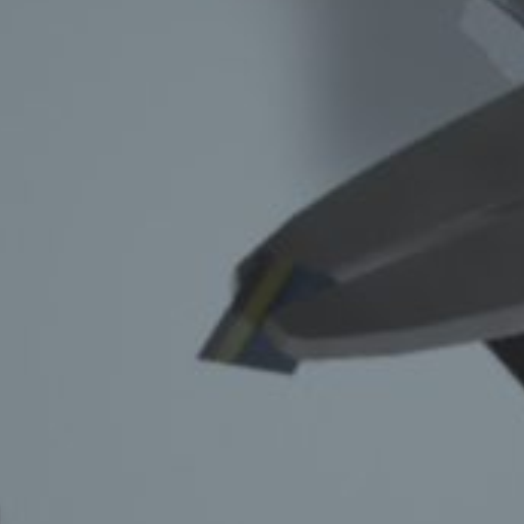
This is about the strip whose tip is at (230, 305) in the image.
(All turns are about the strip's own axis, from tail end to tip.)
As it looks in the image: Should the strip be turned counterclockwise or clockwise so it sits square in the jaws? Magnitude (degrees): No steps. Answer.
Clockwise, 9.1 deg
